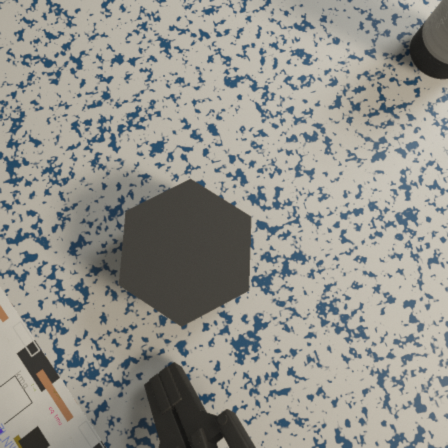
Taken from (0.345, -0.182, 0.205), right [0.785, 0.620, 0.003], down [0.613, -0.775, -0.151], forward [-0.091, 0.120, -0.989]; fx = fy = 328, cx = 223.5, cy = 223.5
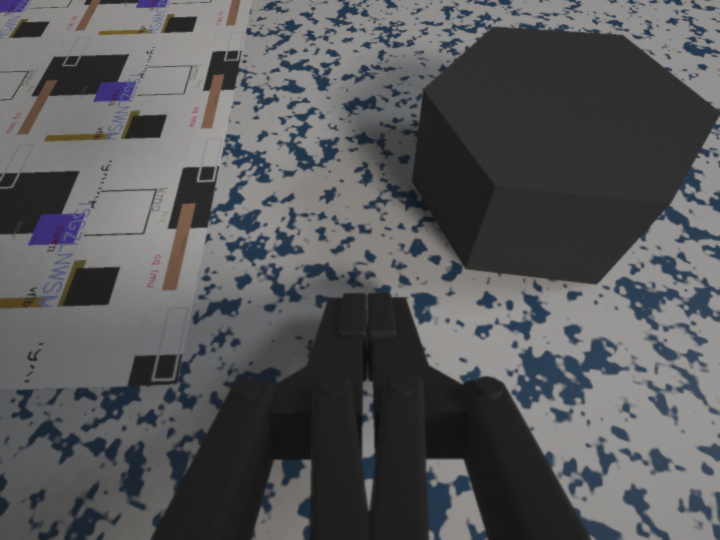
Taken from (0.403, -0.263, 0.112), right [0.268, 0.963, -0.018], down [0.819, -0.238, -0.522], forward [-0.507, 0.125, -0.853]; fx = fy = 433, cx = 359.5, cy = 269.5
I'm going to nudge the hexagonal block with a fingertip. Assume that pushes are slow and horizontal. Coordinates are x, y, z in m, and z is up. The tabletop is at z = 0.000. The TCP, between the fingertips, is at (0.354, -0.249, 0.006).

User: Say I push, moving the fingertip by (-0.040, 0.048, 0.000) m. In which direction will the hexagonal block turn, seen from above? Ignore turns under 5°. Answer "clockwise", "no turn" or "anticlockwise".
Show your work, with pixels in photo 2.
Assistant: The push goes from (367, 315) to (474, 173).
In photo 2, it goes mostly up.
The center of mass is at (543, 152). Projected to the push's height, it's at (530, 181).
The push's line passes left of the center of mass.
Pushing up, left of the center of mass, turns it clockwise.
Answer: clockwise

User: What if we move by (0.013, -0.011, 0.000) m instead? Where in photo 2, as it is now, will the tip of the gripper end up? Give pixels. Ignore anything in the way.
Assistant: (337, 371)
